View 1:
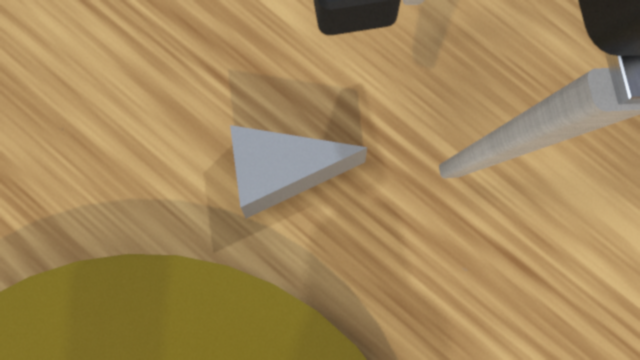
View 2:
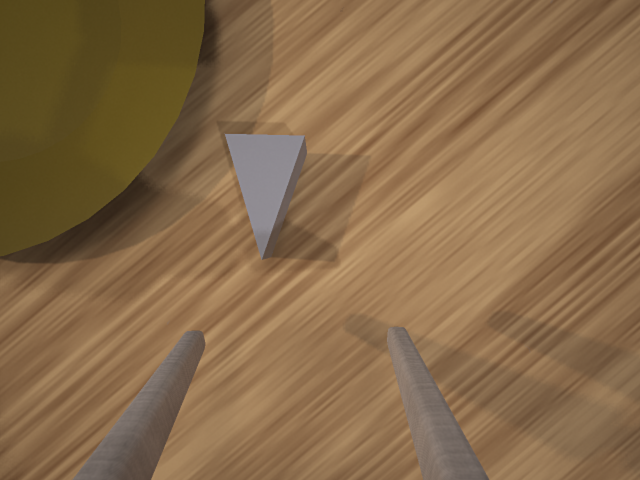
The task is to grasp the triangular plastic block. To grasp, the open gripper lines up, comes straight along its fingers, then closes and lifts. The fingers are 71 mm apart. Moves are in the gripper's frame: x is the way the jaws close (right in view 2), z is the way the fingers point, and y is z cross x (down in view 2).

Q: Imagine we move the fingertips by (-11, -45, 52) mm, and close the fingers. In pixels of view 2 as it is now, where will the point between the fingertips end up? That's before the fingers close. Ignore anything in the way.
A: (274, 189)

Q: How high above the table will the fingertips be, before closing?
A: 21 mm

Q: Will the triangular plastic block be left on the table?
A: No.

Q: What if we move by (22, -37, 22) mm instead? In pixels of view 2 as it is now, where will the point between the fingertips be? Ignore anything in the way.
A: (350, 225)

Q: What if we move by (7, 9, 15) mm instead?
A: (314, 328)
